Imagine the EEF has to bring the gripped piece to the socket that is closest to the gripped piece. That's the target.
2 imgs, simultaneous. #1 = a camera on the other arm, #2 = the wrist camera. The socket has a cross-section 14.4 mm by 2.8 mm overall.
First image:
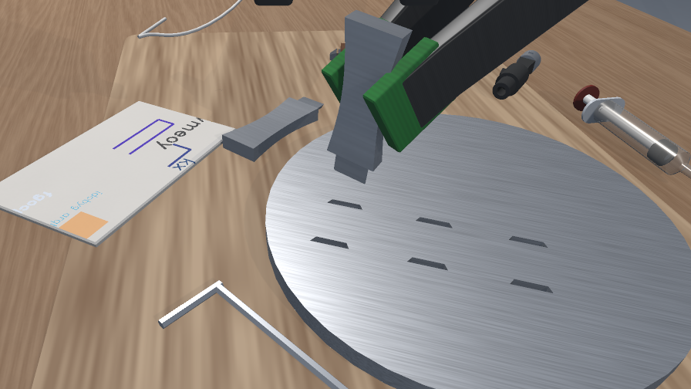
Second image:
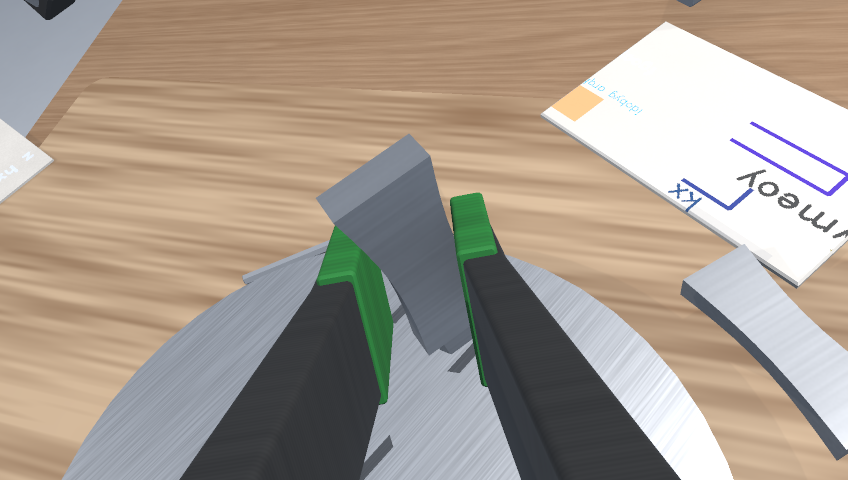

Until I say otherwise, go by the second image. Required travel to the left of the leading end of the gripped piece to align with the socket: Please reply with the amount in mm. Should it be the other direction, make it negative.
+0.6
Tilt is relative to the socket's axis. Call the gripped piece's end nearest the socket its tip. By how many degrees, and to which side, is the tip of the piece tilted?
6.6° to the right
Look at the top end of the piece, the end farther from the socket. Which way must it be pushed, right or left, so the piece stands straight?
Right
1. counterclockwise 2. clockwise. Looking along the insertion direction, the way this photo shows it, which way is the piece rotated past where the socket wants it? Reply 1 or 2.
2
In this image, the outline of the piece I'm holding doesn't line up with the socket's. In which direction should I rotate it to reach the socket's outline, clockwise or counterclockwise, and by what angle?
Counterclockwise, 15.3°.
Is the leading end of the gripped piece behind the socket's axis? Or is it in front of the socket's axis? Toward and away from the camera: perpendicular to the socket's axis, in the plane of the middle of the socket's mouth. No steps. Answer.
In front
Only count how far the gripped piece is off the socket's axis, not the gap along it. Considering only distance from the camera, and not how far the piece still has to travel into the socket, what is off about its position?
It is too close to the camera
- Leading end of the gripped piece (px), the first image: (350, 175)
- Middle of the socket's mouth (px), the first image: (345, 204)
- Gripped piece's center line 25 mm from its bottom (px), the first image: (360, 121)
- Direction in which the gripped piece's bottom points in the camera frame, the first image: [-0.13, 0.72, 0.68]
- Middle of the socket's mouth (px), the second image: (470, 353)
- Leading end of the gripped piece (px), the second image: (467, 337)
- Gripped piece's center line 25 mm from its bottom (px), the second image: (435, 284)
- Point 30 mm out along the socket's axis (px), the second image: (450, 292)
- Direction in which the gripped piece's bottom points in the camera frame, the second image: [0.31, 0.56, 0.77]
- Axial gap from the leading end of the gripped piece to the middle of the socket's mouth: 12.6 mm
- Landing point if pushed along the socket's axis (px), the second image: (474, 360)
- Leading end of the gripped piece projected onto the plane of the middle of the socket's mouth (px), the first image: (348, 201)
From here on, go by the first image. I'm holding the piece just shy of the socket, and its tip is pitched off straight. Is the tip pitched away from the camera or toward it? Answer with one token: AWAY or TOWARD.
AWAY
